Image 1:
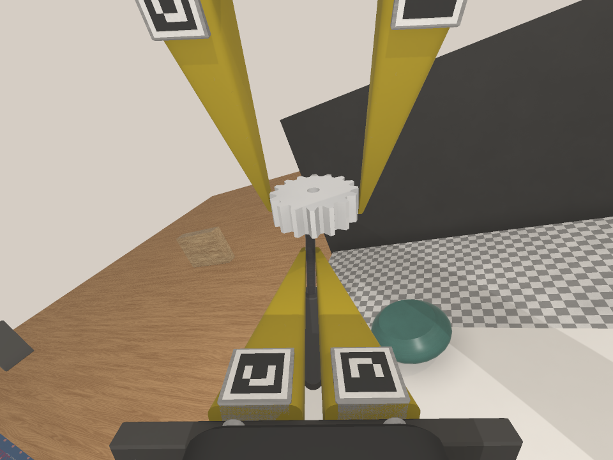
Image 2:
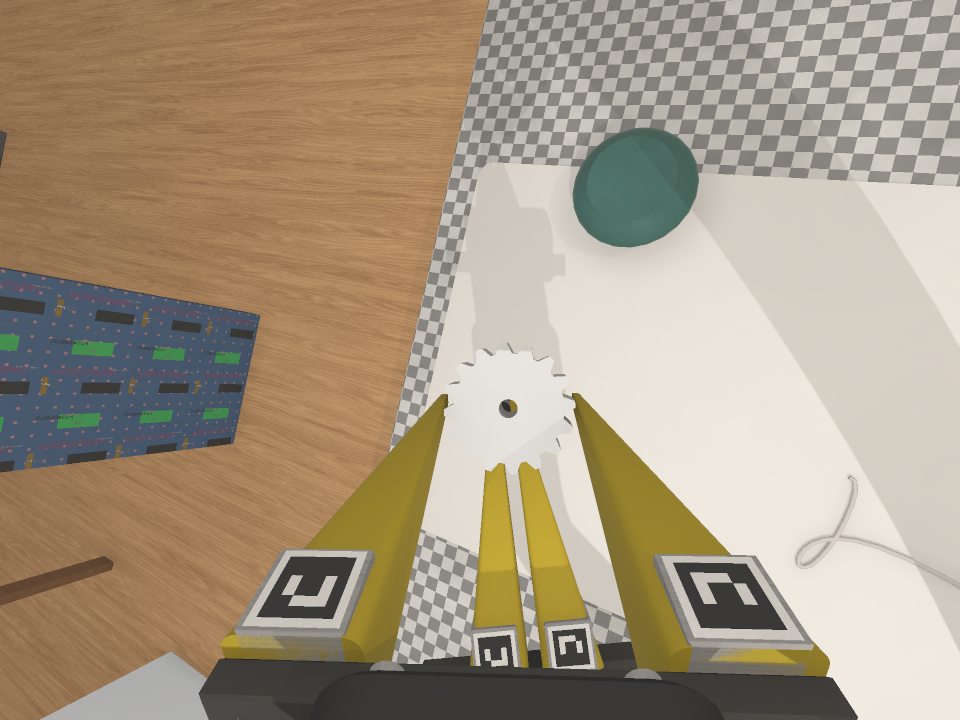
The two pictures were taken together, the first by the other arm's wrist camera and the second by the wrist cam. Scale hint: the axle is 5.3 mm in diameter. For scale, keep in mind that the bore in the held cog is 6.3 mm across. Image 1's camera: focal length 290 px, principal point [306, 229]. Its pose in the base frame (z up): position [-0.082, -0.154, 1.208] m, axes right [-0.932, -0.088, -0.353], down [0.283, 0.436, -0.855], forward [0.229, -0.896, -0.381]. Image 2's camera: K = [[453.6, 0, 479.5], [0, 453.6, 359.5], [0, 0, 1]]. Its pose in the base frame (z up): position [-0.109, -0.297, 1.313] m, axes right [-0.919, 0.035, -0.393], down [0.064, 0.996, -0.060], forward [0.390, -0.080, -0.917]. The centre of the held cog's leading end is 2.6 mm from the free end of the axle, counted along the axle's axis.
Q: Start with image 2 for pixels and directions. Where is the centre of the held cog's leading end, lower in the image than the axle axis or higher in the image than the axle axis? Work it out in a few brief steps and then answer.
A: Leading end at [510, 403], axle at [503, 408]
Gap along the axis ≈ 2.6 mm
Pushed straight on, it lands at [510, 403]
Its miss has a component of 5.4 px up in the image
Scale that way ≈ 2.71 px/mm
Offset = 5.4 / 2.71 = 2.0 mm
Answer: higher
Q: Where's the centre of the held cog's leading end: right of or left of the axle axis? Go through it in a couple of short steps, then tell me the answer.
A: Leading end at [510, 403], axle at [503, 408]
Gap along the axis ≈ 2.6 mm
Pushed straight on, it lands at [510, 403]
Its miss has a component of 7.4 px right
Scale that way ≈ 2.7 px/mm
Offset = 7.4 / 2.7 = 2.7 mm
Answer: right
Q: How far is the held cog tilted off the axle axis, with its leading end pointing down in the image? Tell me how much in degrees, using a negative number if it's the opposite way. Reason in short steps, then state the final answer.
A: Leading end at [510, 403]
10 mm back along its center line: [508, 407]
If it were straight, that would be at [510, 404]
The difference has a component of 2.7 px down in the image
At about 2.93 px/mm, that's 2.7 / 2.93 = 0.9 mm
Its tail end leans asin(0.9 / 10) = 5° that way, so its leading end points up in the image
Answer: -5
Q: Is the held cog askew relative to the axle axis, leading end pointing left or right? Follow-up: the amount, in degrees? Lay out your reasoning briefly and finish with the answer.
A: Leading end at [510, 403]
10 mm back along its center line: [508, 407]
If it were straight, that would be at [510, 404]
The difference has a component of 1.7 px left
At about 2.92 px/mm, that's 1.7 / 2.92 = 0.6 mm
Its tail end leans asin(0.6 / 10) = 3° that way, so its leading end points right
Answer: 3° right
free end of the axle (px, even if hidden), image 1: [309, 221]
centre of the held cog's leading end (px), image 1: [315, 215]
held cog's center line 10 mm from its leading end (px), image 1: [314, 198]
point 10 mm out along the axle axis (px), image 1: [309, 203]
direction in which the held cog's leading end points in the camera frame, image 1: [0.09, 0.85, 0.52]
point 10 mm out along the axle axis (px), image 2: [502, 409]
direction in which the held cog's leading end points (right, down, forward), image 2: [0.12, -0.02, 0.99]
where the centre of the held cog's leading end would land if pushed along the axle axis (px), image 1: [315, 219]
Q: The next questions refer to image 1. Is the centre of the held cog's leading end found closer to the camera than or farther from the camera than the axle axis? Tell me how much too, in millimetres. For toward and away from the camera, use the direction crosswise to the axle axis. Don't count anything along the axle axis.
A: 1.7 mm farther
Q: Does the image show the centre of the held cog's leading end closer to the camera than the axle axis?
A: no
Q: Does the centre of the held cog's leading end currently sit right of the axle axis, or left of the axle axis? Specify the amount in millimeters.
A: 2.9 mm right
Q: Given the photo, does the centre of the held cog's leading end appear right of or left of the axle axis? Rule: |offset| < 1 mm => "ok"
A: right
